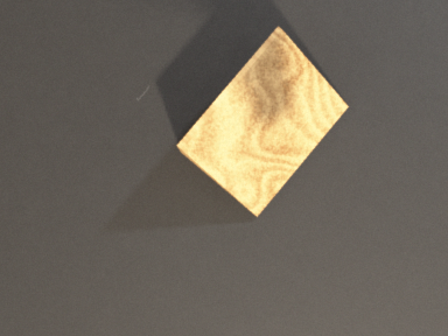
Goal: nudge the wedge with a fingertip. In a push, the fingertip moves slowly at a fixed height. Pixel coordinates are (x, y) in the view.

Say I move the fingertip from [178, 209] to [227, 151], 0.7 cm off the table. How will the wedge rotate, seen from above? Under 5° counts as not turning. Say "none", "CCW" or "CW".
none
